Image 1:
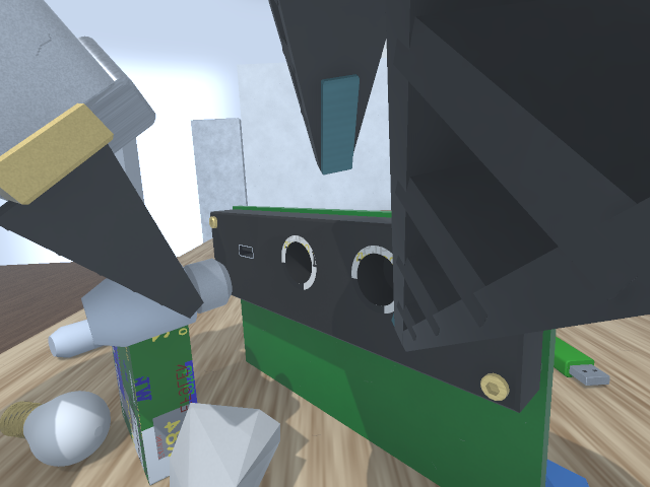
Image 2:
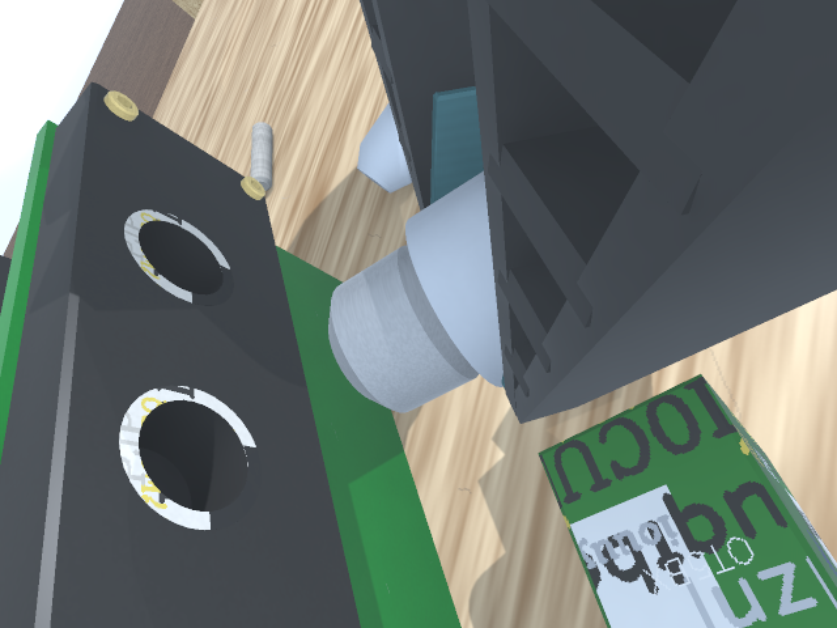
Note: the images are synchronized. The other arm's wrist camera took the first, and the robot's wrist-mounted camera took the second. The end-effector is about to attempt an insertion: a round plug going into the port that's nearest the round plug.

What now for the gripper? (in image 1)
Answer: Tilt the round plug's back end 4° toward the top of the picture and 7° to the near side, pivoting on its tip. Move the round plug 3 mm to the near side. Then slide it straight in.
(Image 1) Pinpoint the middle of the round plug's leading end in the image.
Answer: x=224, y=279
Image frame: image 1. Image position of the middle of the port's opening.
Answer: x=298, y=262
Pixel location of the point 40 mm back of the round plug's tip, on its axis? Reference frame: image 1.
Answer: x=94, y=319
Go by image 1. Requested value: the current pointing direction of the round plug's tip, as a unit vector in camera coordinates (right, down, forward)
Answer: [0.79, -0.23, 0.57]
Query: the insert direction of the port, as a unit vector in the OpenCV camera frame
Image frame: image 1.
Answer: [0.74, -0.15, 0.66]
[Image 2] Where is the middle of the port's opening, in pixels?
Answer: x=197, y=453
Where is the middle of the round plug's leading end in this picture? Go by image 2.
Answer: x=360, y=355
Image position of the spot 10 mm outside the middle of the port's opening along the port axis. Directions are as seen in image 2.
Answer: x=242, y=417
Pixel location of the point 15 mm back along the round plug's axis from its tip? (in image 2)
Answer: x=467, y=295
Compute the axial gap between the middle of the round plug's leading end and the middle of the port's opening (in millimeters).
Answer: 30 mm
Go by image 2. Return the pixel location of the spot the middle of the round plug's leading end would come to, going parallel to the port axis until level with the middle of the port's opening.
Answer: x=204, y=476
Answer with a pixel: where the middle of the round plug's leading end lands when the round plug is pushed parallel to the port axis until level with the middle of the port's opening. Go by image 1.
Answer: x=293, y=263
